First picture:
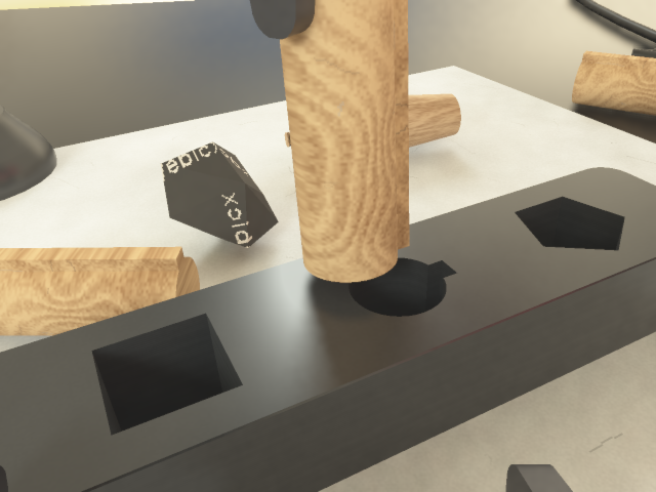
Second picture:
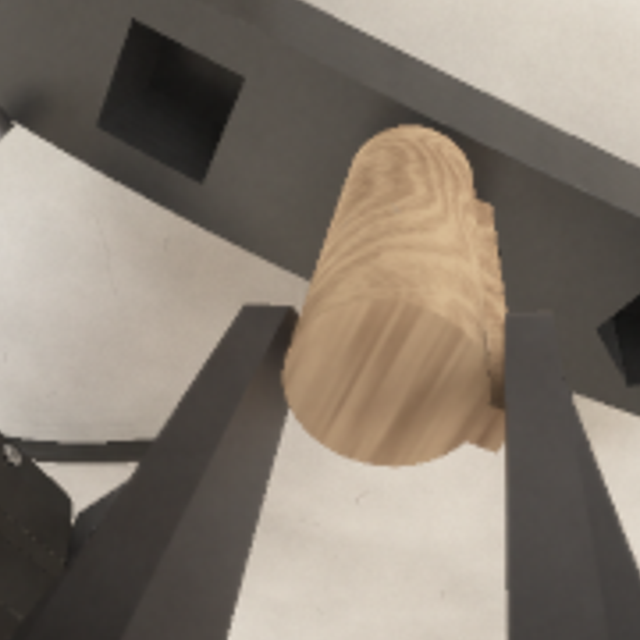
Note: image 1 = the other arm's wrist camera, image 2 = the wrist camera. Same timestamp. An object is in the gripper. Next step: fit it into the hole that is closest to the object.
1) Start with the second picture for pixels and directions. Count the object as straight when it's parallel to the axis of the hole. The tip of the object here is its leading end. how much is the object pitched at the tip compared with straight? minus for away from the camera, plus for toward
-5°
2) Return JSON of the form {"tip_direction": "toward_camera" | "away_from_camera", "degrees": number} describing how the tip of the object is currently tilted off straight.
{"tip_direction": "away_from_camera", "degrees": 5}
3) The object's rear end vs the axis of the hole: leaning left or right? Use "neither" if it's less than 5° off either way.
neither
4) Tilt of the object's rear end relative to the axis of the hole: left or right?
right
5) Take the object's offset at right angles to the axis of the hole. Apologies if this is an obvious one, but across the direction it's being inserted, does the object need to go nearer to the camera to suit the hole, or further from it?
further
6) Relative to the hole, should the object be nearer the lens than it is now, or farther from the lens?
Farther
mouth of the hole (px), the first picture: (397, 284)
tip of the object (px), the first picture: (350, 257)
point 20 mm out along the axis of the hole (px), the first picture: (399, 202)
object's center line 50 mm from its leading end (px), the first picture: (334, 7)
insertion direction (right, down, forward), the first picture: [0.04, 0.83, 0.56]
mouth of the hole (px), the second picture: (424, 232)
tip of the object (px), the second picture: (410, 185)
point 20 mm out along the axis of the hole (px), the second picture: (413, 294)
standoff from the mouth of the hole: 4 mm
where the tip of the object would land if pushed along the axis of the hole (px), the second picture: (413, 175)
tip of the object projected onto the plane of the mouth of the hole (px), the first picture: (350, 272)
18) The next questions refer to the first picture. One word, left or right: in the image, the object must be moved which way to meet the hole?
right
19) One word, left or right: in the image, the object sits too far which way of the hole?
left
